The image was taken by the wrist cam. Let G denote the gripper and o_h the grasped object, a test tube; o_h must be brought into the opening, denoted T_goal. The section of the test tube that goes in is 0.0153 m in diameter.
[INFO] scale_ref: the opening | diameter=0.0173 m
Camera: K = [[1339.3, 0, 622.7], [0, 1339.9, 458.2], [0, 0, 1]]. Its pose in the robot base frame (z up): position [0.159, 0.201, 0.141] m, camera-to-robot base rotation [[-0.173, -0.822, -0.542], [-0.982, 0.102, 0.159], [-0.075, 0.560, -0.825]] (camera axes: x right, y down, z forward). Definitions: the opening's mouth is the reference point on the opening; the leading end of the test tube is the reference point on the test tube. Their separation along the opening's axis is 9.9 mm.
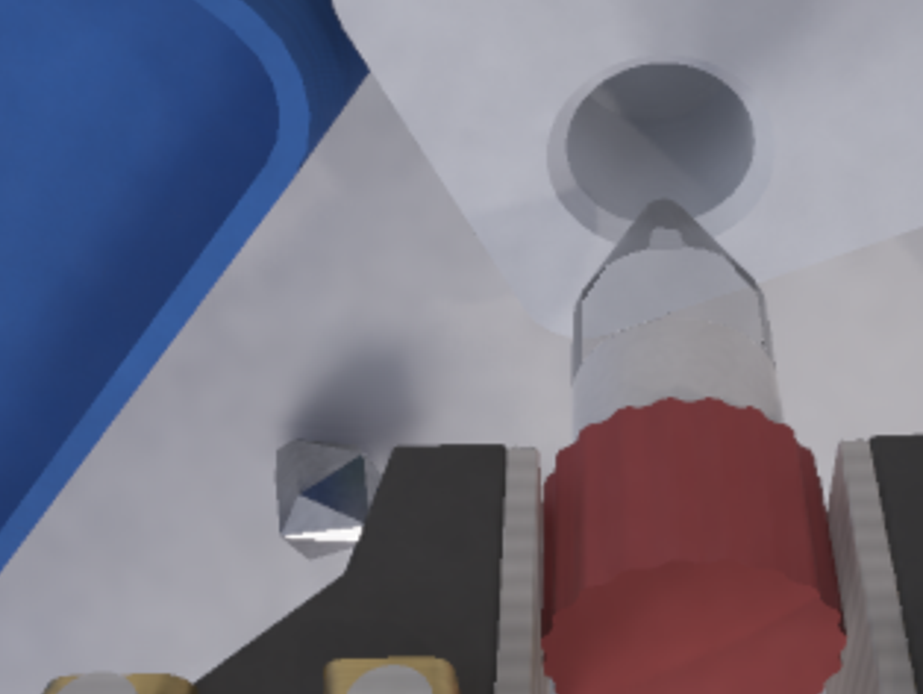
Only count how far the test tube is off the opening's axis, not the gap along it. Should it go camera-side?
No.
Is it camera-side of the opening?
Yes.
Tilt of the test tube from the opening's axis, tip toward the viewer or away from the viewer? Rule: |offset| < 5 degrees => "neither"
neither
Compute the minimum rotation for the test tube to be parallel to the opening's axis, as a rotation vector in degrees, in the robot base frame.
[0, 0, 0]
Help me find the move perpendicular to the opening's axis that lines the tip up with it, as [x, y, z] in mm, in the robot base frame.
[-0.8, -0.1, -0.2]
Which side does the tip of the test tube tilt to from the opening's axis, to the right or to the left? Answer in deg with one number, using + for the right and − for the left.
0
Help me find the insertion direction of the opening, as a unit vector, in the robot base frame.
[0.23, 0.05, -0.97]
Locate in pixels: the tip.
(662, 217)
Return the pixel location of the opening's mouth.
(661, 158)
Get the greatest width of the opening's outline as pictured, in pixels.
190
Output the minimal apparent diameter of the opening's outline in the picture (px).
160
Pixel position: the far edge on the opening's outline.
(666, 235)
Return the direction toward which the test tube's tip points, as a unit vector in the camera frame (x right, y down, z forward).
[-0.02, -0.73, 0.68]
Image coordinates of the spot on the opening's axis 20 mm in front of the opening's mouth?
(671, 302)
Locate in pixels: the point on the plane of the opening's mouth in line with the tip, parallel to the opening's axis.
(658, 150)
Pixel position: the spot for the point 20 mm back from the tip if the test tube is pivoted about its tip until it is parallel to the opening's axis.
(673, 379)
